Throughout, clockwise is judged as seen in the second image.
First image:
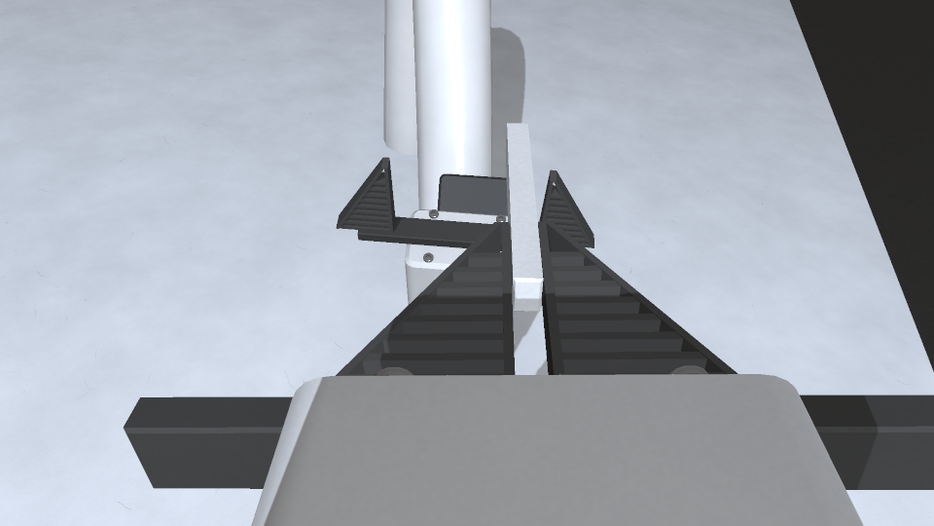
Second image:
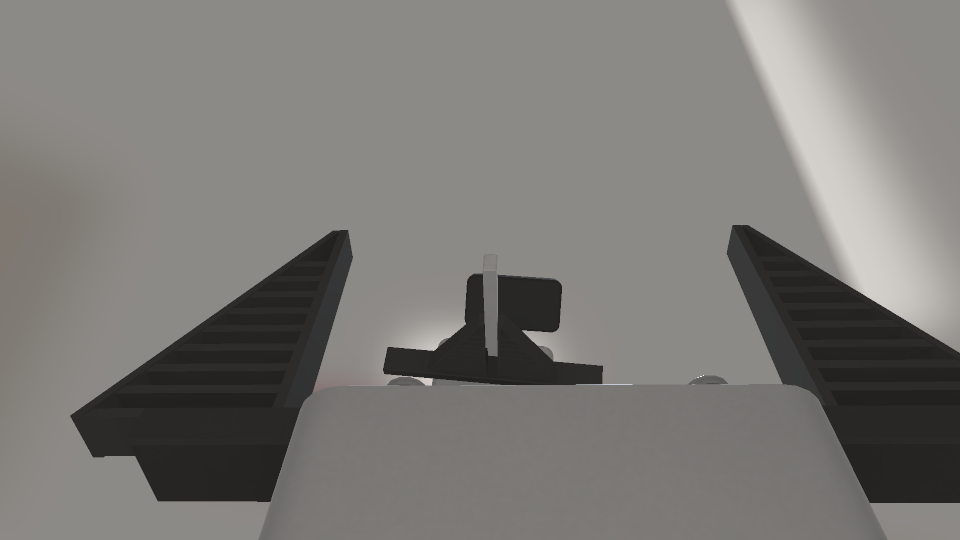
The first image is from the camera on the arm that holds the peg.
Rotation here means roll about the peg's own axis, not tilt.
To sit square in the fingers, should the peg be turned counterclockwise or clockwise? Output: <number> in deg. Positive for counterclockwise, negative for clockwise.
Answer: -3
